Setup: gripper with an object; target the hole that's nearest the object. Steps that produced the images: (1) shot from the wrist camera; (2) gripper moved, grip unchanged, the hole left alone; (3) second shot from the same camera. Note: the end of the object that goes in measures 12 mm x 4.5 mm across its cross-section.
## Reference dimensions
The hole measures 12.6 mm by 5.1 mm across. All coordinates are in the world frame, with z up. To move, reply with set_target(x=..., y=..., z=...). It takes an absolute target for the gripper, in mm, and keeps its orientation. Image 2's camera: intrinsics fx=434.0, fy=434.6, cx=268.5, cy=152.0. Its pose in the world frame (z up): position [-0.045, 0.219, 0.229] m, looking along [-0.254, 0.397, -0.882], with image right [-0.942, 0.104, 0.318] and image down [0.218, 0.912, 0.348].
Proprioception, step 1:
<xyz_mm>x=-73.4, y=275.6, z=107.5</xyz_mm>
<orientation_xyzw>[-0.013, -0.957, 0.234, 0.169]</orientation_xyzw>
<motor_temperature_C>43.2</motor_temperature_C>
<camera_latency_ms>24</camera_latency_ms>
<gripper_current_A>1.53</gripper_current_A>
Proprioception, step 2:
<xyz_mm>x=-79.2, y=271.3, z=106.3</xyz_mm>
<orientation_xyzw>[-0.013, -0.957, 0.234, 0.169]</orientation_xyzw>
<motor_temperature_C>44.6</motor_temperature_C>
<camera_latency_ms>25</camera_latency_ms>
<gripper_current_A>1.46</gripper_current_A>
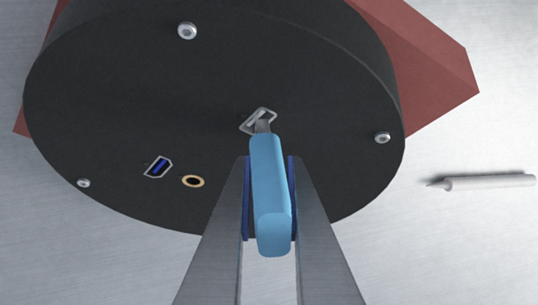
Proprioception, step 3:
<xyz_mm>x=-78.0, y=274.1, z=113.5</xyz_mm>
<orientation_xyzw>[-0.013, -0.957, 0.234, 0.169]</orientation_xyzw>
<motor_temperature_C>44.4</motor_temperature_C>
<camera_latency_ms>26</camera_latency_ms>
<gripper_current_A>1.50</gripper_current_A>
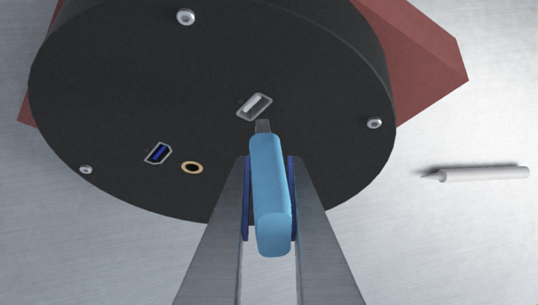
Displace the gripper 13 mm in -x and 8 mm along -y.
set_target(x=-91.0, y=266.1, z=113.5)
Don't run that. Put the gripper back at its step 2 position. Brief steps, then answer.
Now at x=-78.0, y=274.1, z=113.5
Move by x=-1.2, y=-2.8, z=-7.2
x: -78.0 - 1.2 = -79.2
y: 274.1 - 2.8 = 271.3
z: 113.5 - 7.2 = 106.3
Final answer: set_target(x=-79.2, y=271.3, z=106.3)
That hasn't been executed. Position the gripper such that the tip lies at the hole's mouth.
set_target(x=-78.4, y=266.8, z=106.0)
